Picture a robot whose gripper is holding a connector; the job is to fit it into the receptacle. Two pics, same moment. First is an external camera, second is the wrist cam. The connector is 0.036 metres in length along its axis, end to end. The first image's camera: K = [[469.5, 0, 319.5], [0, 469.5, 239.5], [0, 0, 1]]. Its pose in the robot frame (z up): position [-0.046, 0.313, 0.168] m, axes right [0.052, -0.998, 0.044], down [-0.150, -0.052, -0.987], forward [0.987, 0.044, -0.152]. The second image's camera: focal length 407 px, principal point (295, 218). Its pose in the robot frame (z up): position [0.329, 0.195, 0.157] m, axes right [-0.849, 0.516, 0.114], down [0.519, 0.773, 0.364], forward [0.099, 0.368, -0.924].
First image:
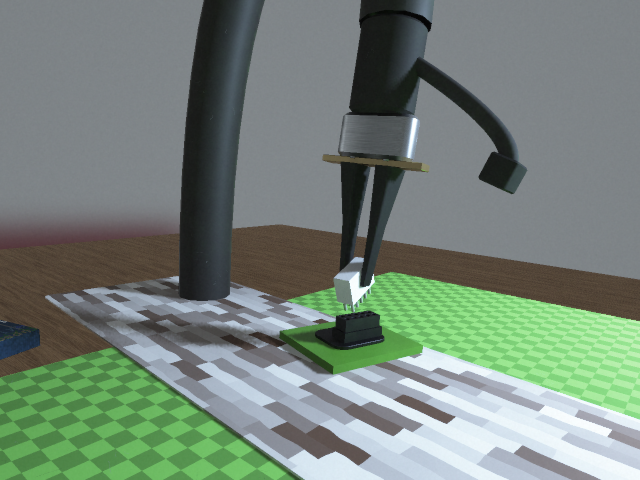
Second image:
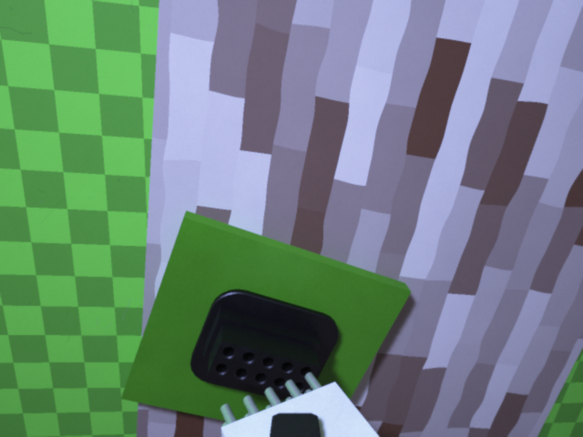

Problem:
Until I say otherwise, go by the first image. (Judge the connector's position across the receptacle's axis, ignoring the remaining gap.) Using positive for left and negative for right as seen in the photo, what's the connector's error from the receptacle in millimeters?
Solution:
+1.1 mm
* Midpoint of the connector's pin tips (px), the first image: (357, 301)
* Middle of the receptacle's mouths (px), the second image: (264, 370)
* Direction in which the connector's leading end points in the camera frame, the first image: [0.17, 0.89, 0.42]
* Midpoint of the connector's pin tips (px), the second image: (269, 399)
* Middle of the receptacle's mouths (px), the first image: (358, 315)
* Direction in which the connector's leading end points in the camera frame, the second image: [-0.46, -0.34, 0.82]
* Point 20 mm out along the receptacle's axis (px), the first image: (359, 294)

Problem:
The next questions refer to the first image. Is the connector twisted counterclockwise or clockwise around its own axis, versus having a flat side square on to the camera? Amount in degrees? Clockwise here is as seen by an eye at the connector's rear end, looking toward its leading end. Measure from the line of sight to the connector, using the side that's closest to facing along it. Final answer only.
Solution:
34 deg clockwise

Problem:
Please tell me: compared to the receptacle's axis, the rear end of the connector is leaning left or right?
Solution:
Left

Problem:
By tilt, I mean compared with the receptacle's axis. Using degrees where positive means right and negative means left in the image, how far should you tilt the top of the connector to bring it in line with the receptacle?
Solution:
10°
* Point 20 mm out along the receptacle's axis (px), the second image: (267, 412)
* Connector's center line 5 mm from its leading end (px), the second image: (274, 409)
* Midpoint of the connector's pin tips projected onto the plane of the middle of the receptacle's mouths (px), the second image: (267, 372)

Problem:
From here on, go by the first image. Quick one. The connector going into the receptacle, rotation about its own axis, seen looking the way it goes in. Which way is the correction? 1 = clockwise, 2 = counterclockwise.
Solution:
1

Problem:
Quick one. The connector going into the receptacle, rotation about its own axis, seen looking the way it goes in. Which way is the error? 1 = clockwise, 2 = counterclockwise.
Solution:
2
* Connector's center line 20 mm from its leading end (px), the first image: (354, 283)
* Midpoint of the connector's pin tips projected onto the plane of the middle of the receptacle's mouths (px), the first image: (357, 315)

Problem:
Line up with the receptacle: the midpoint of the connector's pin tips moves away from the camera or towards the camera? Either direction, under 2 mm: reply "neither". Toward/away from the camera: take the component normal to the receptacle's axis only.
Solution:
neither

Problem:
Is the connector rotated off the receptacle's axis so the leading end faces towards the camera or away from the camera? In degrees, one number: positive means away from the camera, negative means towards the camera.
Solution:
18

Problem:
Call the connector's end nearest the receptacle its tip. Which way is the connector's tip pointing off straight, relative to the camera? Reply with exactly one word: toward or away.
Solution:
away
